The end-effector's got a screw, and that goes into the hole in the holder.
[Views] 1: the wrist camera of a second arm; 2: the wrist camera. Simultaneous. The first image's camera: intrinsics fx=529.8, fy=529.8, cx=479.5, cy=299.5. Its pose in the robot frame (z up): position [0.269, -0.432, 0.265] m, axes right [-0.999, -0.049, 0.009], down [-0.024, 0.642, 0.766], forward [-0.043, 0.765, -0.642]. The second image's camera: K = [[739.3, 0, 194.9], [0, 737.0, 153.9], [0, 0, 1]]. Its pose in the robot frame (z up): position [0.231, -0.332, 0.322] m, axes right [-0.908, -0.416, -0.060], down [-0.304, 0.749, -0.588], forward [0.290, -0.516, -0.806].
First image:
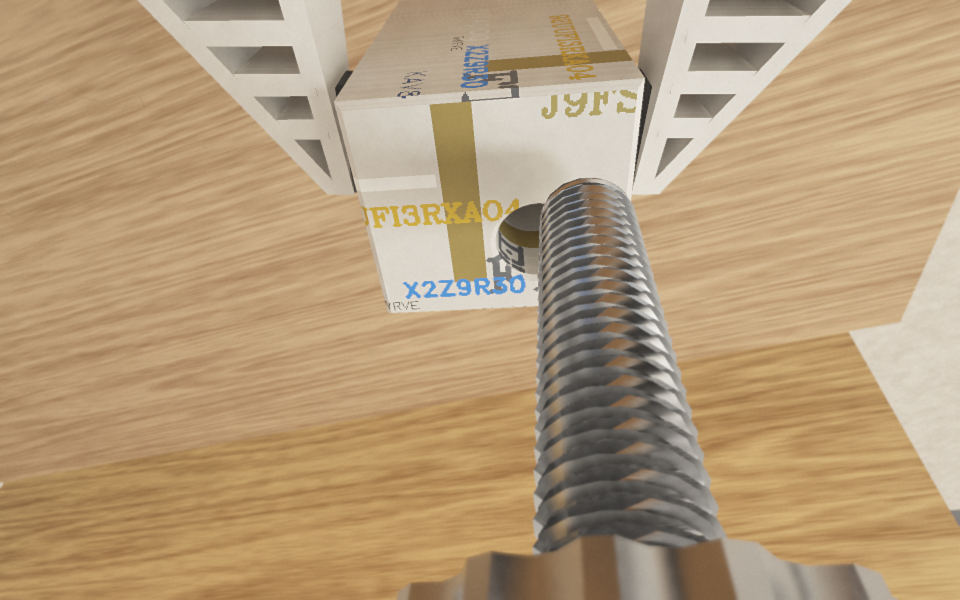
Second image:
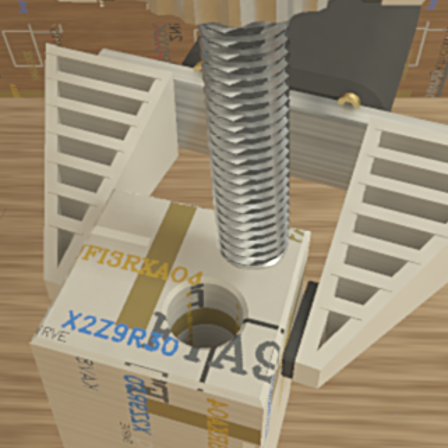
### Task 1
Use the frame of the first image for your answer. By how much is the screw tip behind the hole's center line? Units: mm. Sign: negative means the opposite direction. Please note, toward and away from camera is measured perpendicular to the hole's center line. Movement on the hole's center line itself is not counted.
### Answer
-8
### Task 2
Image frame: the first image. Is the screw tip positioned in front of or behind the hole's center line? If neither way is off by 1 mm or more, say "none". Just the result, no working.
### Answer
In front
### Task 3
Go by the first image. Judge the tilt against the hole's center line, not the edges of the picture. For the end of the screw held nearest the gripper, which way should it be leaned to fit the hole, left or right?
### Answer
right
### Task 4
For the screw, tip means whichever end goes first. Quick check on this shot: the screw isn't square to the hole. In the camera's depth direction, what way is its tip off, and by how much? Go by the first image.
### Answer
Away from the camera, 3.3°
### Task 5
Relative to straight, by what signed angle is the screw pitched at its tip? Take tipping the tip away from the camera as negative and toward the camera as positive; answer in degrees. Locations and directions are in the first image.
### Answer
-3.3°
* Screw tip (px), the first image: [586, 218]
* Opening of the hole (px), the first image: [538, 243]
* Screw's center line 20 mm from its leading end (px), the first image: [598, 319]
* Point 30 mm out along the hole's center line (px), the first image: [555, 399]
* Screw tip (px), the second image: [253, 244]
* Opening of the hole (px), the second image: [204, 312]
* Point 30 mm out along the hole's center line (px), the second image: [201, 188]
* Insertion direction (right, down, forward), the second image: [0.02, 0.72, 0.69]
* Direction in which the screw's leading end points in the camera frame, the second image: [0.08, 0.76, 0.64]
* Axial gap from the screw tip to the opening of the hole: 9 mm
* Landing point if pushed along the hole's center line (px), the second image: [251, 276]
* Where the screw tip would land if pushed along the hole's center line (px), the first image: [577, 185]
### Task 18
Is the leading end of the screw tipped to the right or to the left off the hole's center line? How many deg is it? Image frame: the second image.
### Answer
3.4° right
